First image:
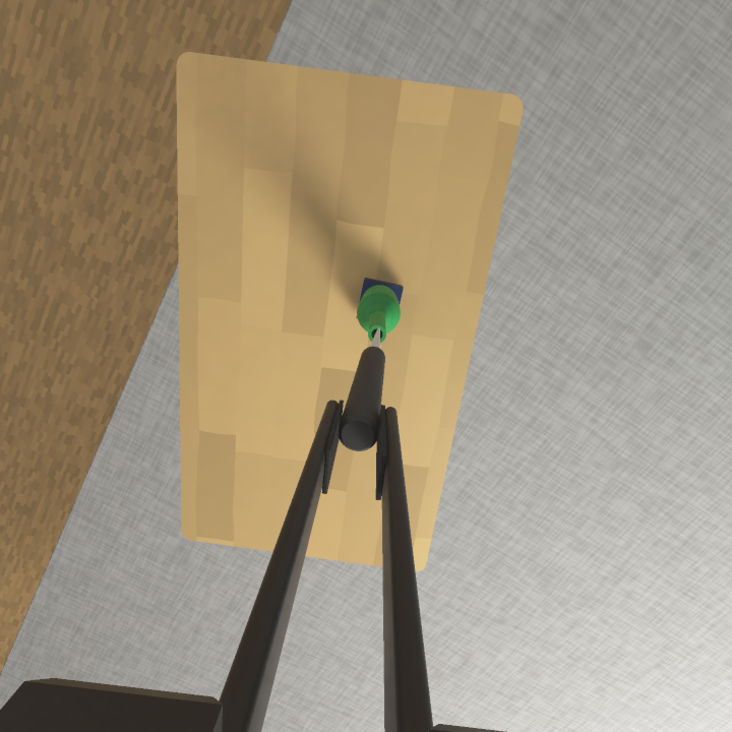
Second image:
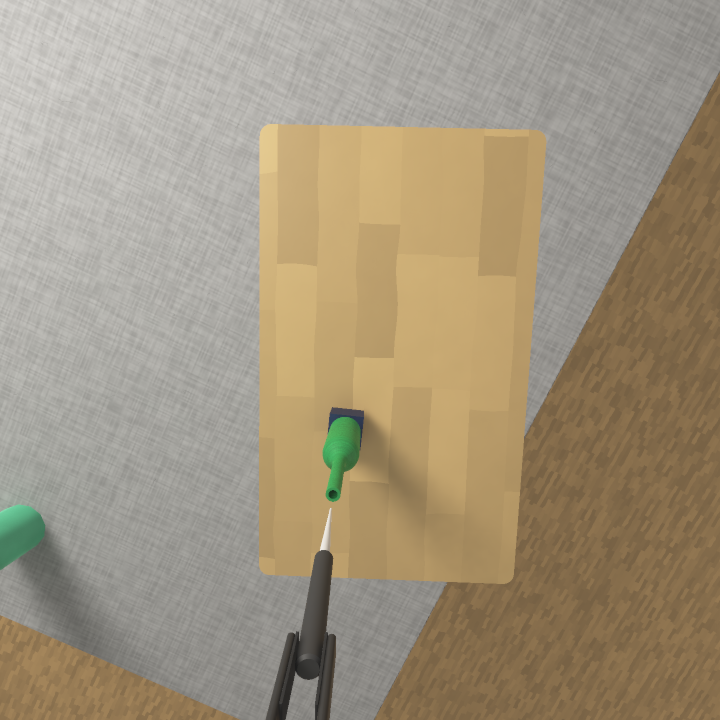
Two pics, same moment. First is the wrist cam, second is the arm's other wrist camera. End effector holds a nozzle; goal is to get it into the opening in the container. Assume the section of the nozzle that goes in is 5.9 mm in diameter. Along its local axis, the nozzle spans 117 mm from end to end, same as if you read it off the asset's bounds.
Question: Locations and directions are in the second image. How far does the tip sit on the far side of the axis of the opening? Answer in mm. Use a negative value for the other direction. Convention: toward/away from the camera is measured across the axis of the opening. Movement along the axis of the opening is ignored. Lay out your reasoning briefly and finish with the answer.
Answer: Tip at (330, 508), opening at (333, 494)
Gap along the axis ≈ 9.6 mm
Pushed straight in, it lands at (332, 501)
Its miss has a component of 7.2 px farther from the camera
Scale that way ≈ 1.41 px/mm
Offset = 7.2 / 1.41 = 5.1 mm
=> +5.1
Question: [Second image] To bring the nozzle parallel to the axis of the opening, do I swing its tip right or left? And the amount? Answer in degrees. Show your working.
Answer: Tip at (330, 508)
50 mm back along its center line: (324, 553)
If it were straight, that would be at (321, 556)
The difference has a component of 2.1 px right
At about 1.92 px/mm, that's 2.1 / 1.92 = 1.1 mm
Its rear end leans asin(1.1 / 50) = 1° that way, so its tip points left
=> 1° right
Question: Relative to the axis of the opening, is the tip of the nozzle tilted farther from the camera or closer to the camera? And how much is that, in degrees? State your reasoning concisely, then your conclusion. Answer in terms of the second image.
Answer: If it were straight, the nozzle would be seen about 28° from end-on
It's seen about 26° from end-on
Its rear end leans 28 - 26 = 2° closer to the camera, so its tip points farther from the camera
=> 2° farther
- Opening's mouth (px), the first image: (377, 334)
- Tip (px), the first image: (379, 328)
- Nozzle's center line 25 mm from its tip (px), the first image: (376, 340)
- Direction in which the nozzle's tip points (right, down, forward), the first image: [0.07, -0.30, 0.95]
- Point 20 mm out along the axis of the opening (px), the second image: (330, 509)
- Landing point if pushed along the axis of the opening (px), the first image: (379, 325)
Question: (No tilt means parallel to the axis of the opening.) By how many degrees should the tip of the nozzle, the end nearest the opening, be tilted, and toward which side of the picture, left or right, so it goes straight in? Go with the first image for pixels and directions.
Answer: 2° to the left
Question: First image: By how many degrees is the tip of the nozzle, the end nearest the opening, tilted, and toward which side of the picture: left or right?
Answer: 2° to the right
